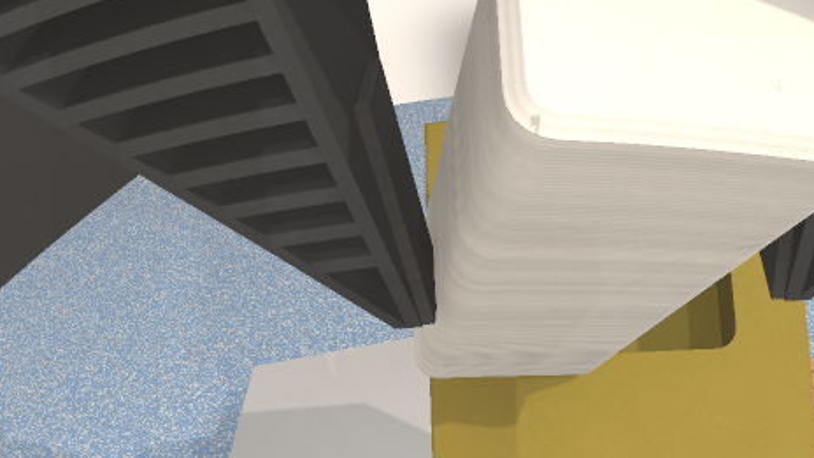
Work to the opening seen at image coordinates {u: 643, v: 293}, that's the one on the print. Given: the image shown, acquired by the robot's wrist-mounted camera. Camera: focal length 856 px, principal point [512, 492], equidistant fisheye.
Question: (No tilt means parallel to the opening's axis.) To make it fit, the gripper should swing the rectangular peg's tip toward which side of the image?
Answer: Right
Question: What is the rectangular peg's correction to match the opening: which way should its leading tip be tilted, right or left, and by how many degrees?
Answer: Right, 17 degrees
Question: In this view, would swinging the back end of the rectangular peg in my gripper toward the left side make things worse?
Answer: No
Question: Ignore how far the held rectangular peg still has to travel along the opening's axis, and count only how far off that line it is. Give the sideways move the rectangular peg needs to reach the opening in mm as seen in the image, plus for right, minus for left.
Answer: +20.9 mm
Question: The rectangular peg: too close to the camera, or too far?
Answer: Too close
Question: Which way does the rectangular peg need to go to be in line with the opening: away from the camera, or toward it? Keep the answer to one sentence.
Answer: It needs to go away from the camera.
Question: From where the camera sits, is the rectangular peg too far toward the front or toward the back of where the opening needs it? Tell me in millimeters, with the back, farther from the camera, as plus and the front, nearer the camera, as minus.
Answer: -1.6 mm
